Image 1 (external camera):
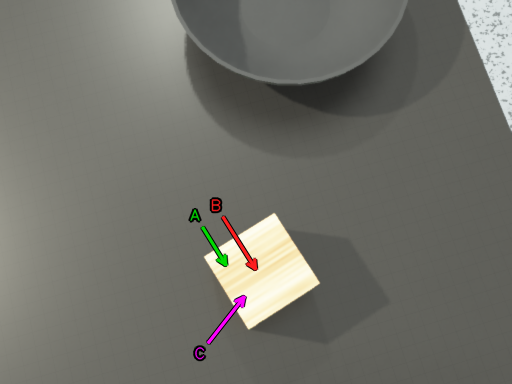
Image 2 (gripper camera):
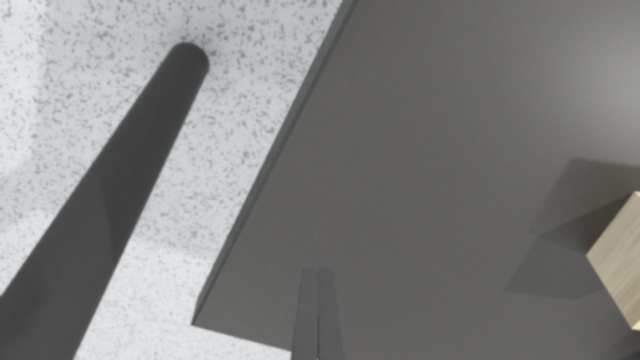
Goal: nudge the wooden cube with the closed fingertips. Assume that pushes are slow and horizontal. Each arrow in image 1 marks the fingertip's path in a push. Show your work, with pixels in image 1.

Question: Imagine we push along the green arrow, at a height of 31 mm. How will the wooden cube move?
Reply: Center of mass: [261, 273]
Path: [203, 227] to [225, 264]
Looking along the push, its line passes 18 mm right of the center of mass.
Pushing on the right turns it counterclockwise.
Answer: It slides, and turns counterclockwise by about 15° (seen from above).
